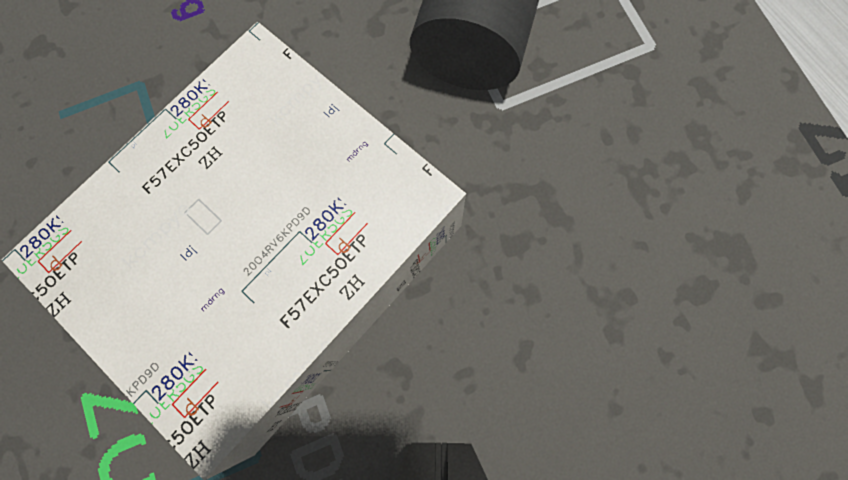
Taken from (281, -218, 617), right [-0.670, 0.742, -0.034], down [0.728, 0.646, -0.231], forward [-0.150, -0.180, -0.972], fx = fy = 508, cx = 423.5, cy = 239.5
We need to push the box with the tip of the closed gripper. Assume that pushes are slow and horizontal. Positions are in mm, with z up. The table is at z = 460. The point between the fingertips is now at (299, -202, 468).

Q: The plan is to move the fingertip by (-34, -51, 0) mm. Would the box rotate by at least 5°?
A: Yes
